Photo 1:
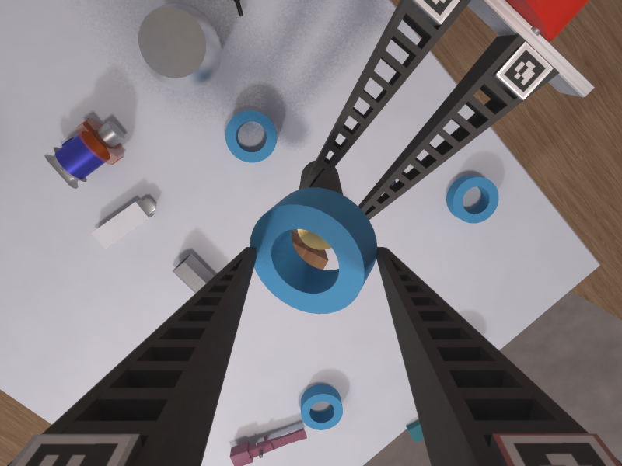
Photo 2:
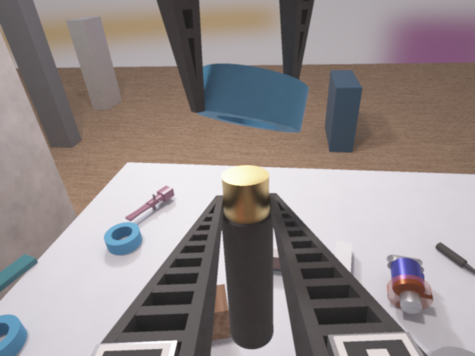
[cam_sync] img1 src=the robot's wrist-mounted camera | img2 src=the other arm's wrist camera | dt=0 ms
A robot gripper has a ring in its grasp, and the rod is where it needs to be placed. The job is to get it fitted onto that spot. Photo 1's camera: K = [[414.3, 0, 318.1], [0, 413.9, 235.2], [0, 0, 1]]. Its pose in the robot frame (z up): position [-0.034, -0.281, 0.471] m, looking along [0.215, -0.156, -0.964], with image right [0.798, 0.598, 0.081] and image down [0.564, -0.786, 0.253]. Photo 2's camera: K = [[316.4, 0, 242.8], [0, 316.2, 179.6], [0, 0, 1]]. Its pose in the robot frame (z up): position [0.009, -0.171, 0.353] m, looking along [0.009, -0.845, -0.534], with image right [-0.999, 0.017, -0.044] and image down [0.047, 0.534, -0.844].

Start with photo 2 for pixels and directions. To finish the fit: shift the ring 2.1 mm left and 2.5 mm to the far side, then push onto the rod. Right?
Not yet. Tilt the ring's back end 13 degrees left and 20 degrees to the near side, pivoting on its leading end. Then make that move, and slide it straight on.
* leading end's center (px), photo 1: [322, 240]
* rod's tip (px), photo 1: [321, 227]
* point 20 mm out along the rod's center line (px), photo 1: [322, 241]
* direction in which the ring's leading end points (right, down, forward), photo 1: [0.38, -0.44, 0.82]
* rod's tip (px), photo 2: [245, 174]
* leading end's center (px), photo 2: [247, 122]
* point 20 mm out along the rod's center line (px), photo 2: [243, 137]
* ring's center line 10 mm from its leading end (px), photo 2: [251, 101]
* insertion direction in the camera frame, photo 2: [0.04, 0.90, 0.43]
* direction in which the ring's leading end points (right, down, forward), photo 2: [-0.18, 0.98, 0.09]
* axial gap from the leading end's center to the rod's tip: 27.8 mm
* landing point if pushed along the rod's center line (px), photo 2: [249, 176]
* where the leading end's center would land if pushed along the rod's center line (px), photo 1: [321, 221]
